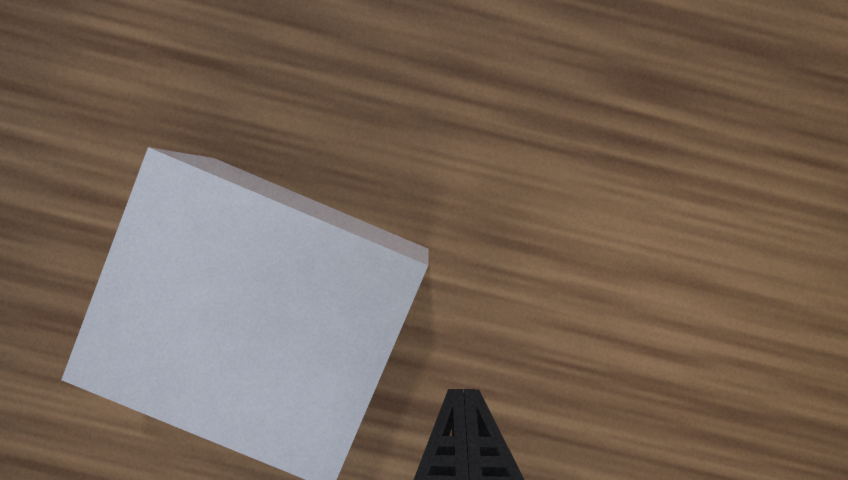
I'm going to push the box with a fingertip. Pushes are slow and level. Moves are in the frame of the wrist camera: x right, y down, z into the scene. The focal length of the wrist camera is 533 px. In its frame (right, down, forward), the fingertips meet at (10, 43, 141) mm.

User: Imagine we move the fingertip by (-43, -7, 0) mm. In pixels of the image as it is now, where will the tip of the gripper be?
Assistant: (299, 376)

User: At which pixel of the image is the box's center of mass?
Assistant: (266, 306)

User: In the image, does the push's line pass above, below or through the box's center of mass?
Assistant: Below it

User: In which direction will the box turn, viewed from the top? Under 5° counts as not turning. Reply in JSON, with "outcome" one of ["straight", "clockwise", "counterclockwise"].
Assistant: {"outcome": "clockwise"}
